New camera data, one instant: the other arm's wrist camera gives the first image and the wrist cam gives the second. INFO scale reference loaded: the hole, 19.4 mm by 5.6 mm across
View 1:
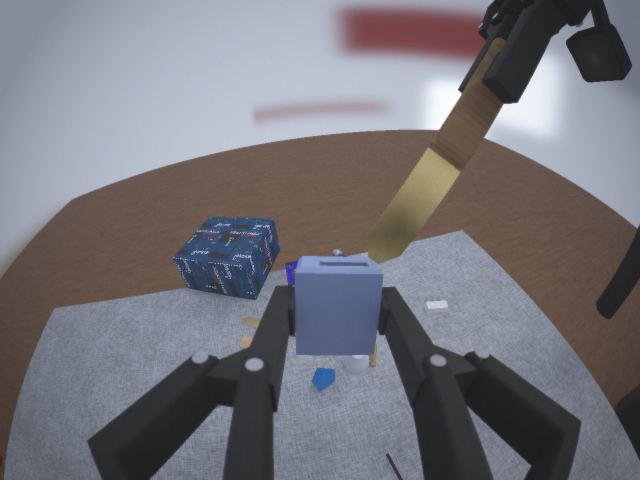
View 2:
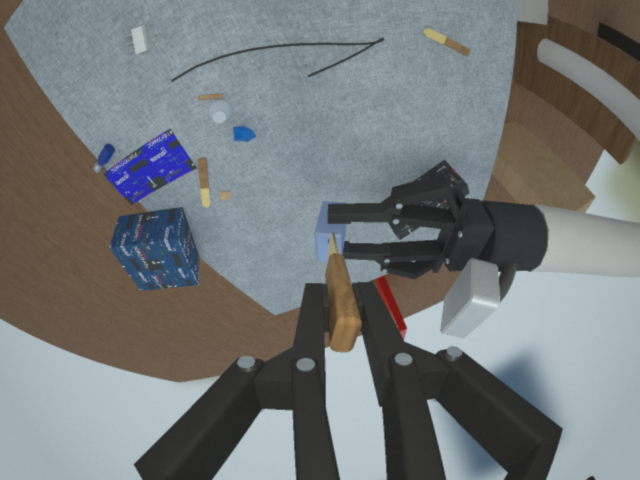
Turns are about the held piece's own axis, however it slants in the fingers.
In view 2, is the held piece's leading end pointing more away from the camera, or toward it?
Away
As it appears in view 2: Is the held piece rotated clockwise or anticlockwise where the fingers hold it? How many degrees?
Clockwise, 12 degrees
